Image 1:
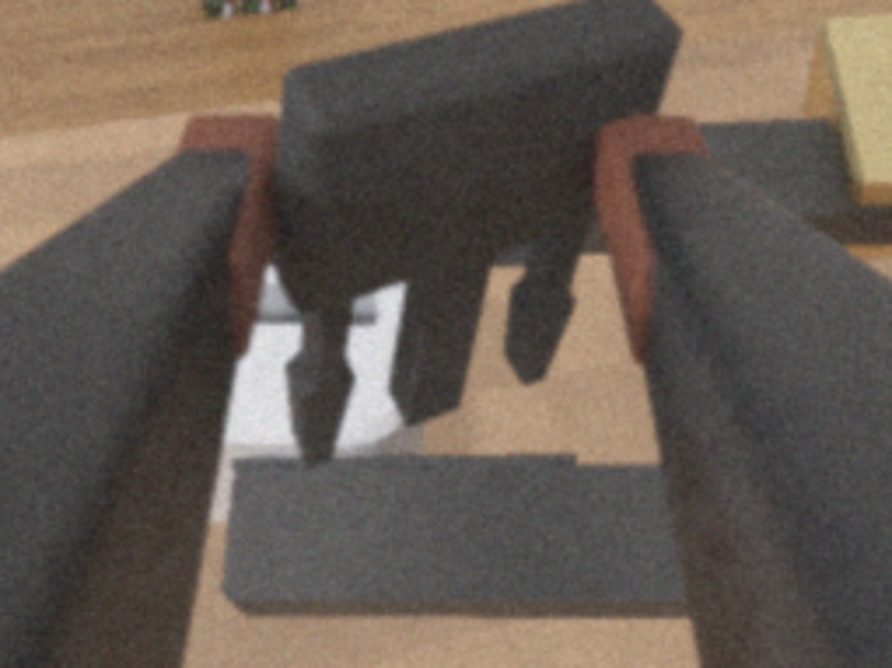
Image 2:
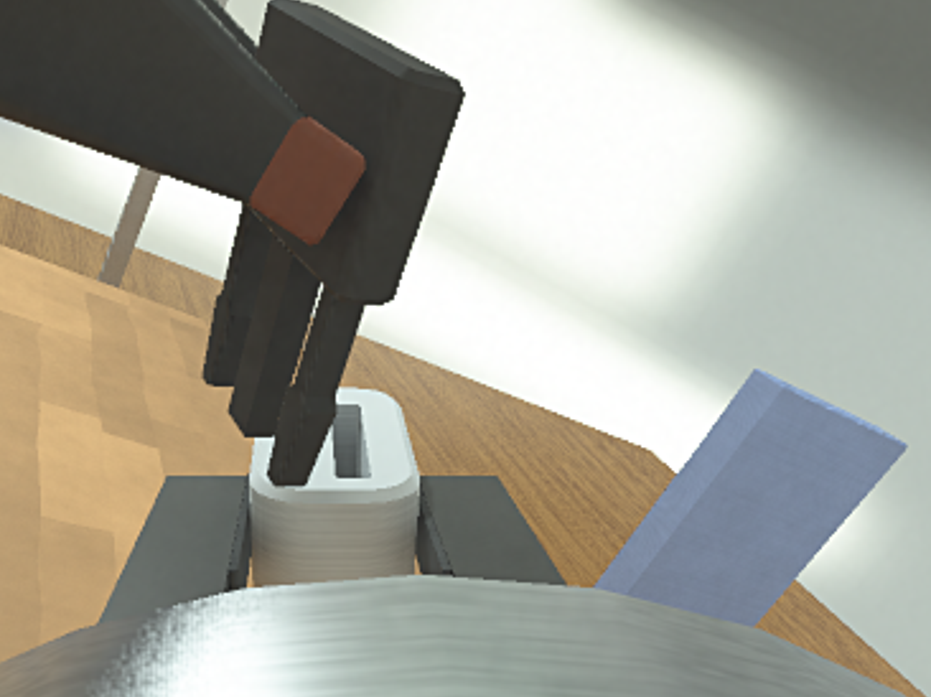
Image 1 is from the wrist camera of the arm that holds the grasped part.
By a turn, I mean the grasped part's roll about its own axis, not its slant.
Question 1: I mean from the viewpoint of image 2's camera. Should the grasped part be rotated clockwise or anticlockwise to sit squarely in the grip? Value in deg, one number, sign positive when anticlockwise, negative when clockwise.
-27
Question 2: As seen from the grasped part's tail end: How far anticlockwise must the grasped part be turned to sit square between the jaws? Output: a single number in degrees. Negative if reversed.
-27
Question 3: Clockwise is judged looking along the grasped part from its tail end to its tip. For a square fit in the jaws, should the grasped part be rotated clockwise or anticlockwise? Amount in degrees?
Clockwise, 27 degrees
